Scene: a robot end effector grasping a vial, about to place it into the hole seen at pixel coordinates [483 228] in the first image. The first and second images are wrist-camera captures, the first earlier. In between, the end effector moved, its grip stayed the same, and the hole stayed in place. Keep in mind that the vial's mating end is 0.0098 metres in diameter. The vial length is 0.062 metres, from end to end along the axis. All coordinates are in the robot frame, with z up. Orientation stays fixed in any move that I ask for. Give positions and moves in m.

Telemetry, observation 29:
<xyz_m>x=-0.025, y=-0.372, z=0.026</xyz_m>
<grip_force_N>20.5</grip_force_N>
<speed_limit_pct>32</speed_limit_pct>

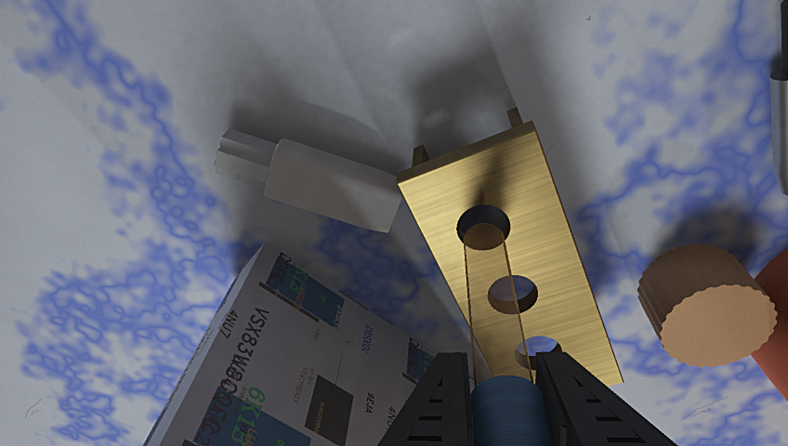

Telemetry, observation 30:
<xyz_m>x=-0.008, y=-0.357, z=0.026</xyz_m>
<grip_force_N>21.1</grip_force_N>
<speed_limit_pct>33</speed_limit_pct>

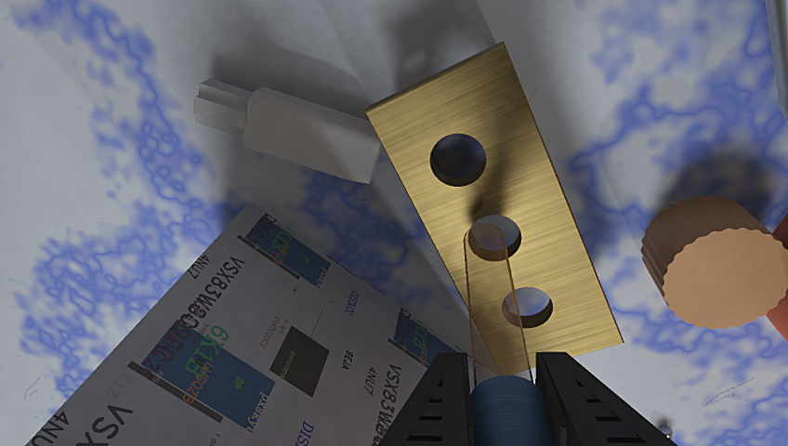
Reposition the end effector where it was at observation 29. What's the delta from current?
x=-0.017, y=-0.015, z=0.000

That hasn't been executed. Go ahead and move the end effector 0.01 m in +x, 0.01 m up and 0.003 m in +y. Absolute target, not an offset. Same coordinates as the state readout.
x=0.002, y=-0.354, z=0.036
